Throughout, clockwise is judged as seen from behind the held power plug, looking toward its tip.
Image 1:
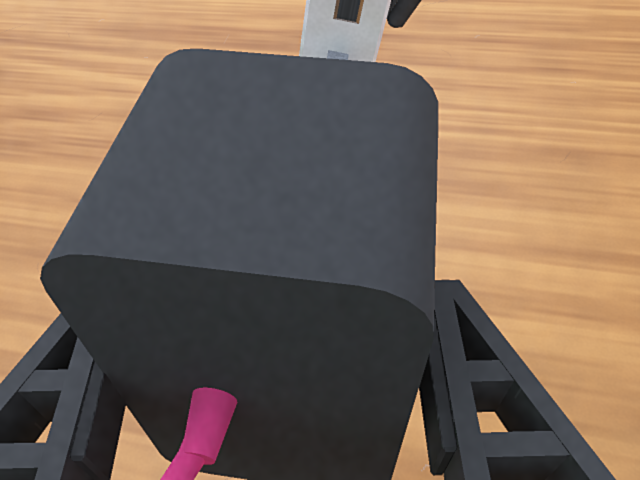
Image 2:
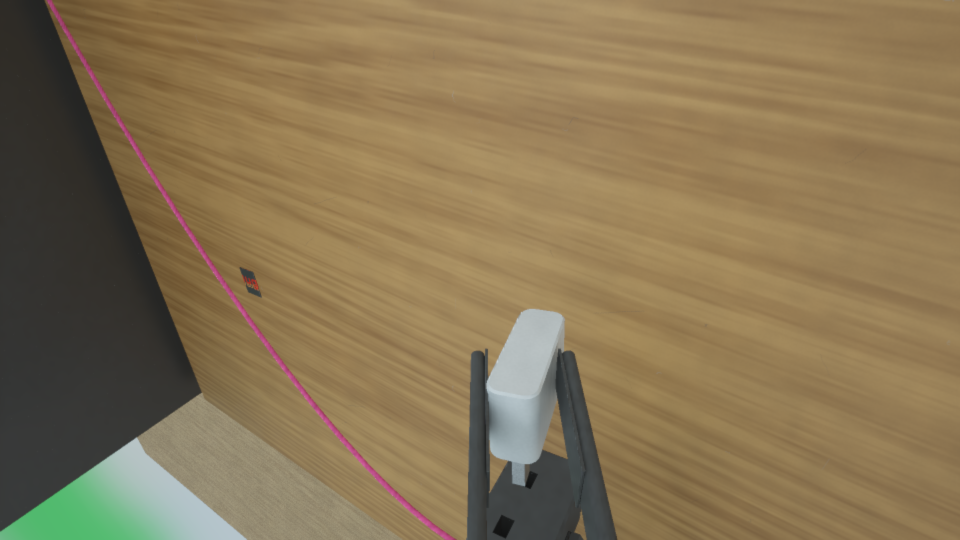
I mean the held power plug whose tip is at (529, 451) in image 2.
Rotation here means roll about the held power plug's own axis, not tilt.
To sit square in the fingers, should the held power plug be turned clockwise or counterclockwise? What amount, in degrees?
counterclockwise, 19.0°
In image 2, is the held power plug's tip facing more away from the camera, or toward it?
away
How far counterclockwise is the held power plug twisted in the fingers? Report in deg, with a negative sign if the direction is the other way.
-19.0
